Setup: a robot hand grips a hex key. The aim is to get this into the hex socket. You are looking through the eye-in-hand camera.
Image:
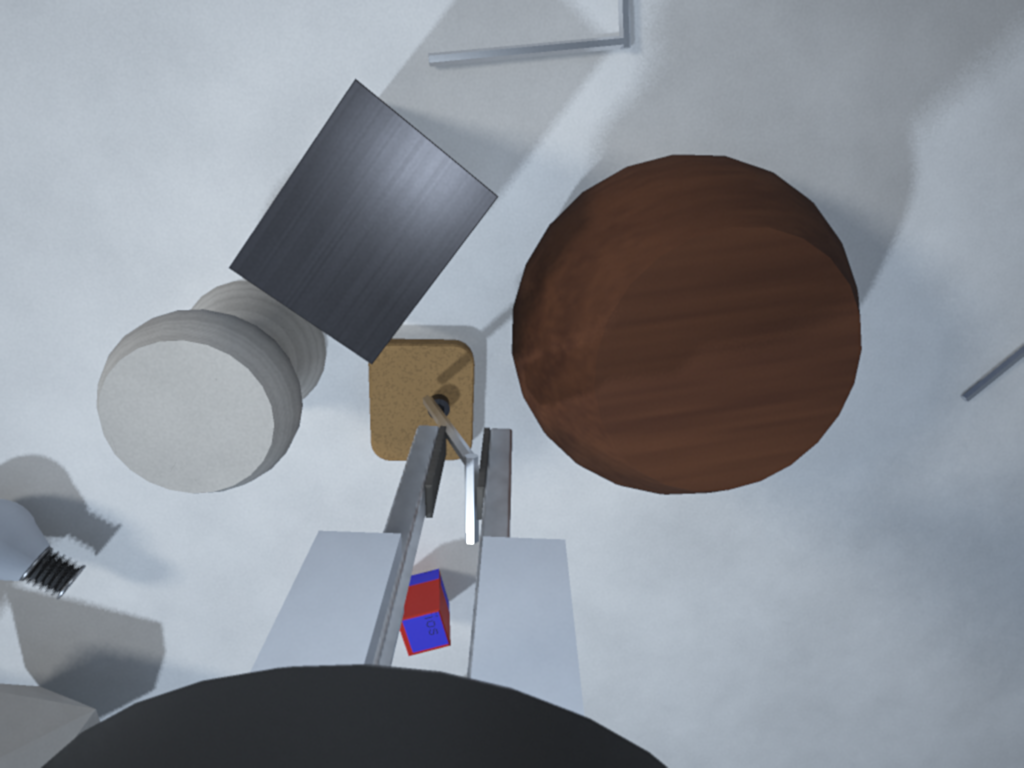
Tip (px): (427, 400)
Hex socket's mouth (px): (438, 409)
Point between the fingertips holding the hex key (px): (465, 440)
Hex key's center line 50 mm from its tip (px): (460, 447)
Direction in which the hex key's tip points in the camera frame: [-0.31, -0.23, 0.92]
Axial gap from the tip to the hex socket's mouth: 1.5 mm
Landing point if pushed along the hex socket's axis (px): (427, 398)
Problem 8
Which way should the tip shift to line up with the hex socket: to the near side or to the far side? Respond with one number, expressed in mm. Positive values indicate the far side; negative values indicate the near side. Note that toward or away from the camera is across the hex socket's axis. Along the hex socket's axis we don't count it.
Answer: 4.1
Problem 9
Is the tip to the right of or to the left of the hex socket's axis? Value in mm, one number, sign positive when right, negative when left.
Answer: -4.0
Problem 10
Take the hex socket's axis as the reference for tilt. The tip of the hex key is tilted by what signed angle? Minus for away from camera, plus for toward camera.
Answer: -6°
